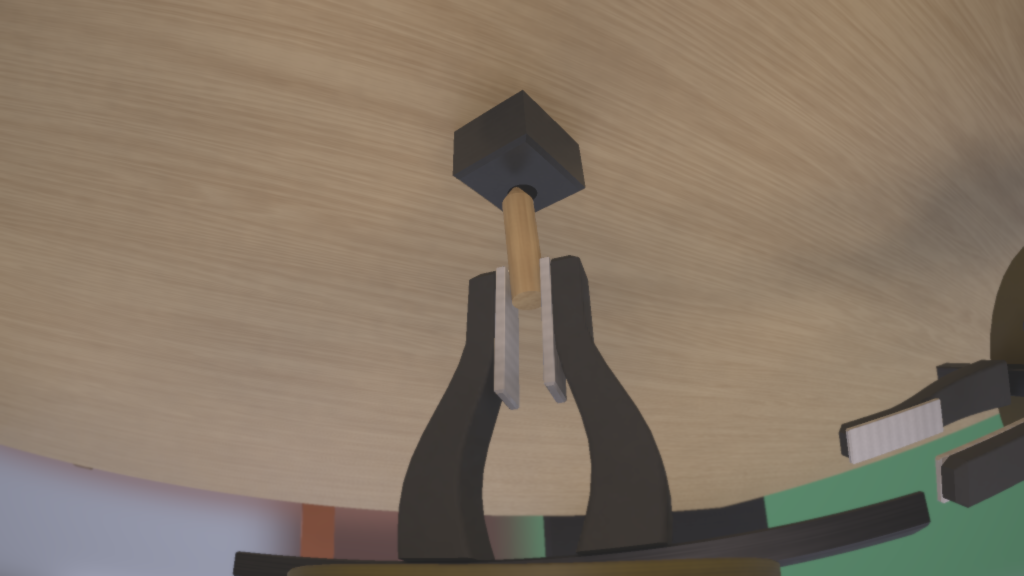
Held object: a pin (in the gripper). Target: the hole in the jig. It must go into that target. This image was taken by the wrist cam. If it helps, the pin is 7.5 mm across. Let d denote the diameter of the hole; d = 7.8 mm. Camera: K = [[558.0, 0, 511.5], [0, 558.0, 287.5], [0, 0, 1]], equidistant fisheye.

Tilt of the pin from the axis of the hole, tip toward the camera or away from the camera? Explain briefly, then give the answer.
If it were straight, the pin would be seen about 51° from end-on
It's seen about 46° from end-on
Its rear end leans 51 - 46 = 5° toward the camera, so its tip points away from the camera
So: Away
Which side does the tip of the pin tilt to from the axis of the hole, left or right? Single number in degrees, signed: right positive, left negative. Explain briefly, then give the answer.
Tip at (516, 190)
30 mm back along its center line: (528, 291)
If it were straight, that would be at (522, 297)
The difference has a component of 6.4 px right
At about 4.63 px/mm, that's 6.4 / 4.63 = 1.4 mm
Its rear end leans asin(1.4 / 30) = 3° that way, so its tip points left
So: -3
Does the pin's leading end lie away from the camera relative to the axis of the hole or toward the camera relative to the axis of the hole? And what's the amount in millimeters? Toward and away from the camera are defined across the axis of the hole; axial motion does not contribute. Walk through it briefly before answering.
Tip at (516, 190), hole at (522, 193)
Gap along the axis ≈ 3.0 mm
Pushed straight in, it lands at (515, 180)
Its miss has a component of 13.5 px toward the camera
Scale that way ≈ 2.49 px/mm
Offset = 13.5 / 2.49 = 5.4 mm
So: 5.4 mm toward
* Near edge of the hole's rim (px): (521, 184)
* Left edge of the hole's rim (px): (507, 194)
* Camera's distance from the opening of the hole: 14.4 cm
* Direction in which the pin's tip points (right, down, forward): [-0.08, -0.83, 0.55]
